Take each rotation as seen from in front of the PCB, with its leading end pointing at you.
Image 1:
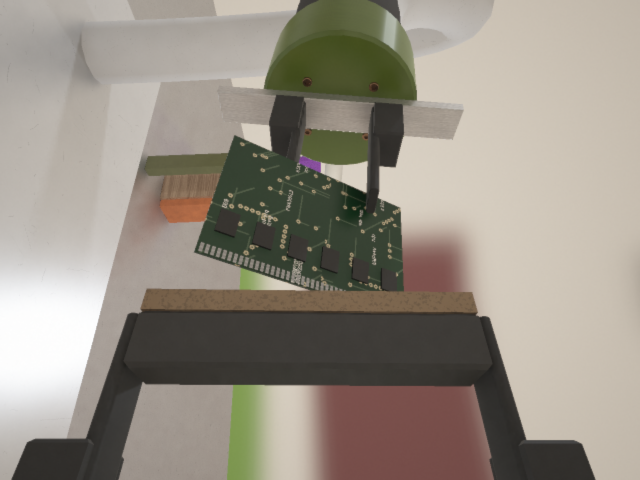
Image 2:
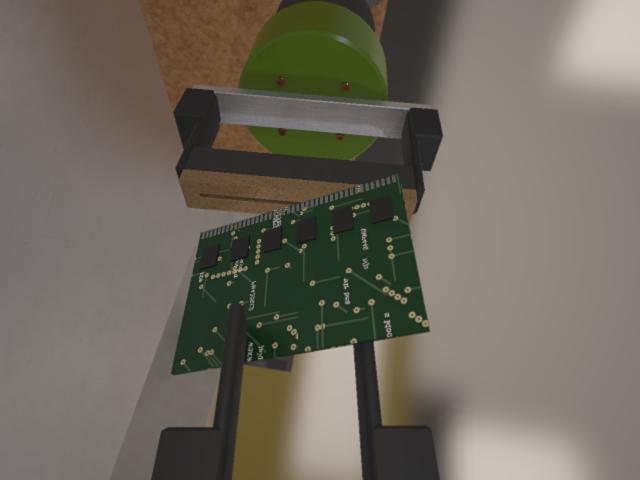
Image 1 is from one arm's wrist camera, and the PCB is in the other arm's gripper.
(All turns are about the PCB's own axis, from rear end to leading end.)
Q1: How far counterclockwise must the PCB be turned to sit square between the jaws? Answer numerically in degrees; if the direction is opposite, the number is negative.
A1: +26
